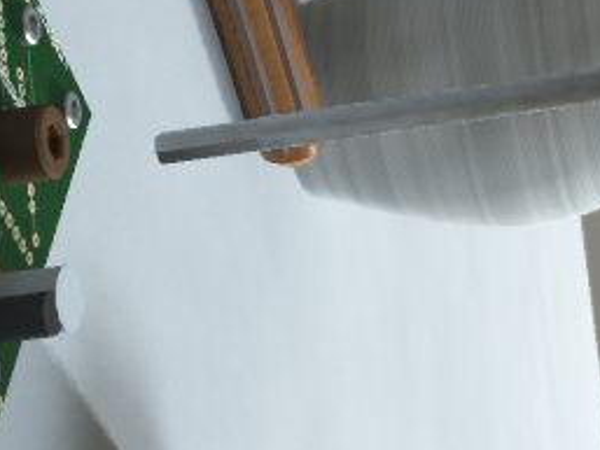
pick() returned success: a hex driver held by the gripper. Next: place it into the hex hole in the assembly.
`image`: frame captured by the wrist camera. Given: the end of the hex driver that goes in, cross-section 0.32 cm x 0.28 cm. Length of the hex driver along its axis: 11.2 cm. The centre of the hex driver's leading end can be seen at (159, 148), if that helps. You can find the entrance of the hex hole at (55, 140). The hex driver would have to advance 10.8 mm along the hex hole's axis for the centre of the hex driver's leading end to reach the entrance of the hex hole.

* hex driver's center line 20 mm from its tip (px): (365, 118)
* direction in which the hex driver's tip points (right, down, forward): [-0.98, 0.15, 0.12]
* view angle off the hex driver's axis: 71°
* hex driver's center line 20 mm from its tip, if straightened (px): (365, 118)
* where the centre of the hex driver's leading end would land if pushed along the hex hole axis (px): (50, 164)
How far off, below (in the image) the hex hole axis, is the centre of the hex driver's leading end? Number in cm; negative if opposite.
0.22
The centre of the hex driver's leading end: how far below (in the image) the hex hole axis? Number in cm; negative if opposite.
0.22
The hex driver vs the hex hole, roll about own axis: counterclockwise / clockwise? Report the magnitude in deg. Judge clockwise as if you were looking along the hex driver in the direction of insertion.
Hard to tell from this view: somewhere between 9° clockwise and 23° counterclockwise. A closer look or another angle would help.
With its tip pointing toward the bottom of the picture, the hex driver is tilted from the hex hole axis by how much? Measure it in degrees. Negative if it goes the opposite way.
0
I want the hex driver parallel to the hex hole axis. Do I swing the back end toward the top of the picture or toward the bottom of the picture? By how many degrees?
0°
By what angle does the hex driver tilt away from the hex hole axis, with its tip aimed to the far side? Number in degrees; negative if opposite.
0
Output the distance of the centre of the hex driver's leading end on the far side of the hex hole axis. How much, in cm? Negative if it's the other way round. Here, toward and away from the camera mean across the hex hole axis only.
-0.19
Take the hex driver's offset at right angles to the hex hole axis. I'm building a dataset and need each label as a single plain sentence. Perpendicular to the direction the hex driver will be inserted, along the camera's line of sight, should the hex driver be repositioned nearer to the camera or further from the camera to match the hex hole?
It should be repositioned further from the camera.
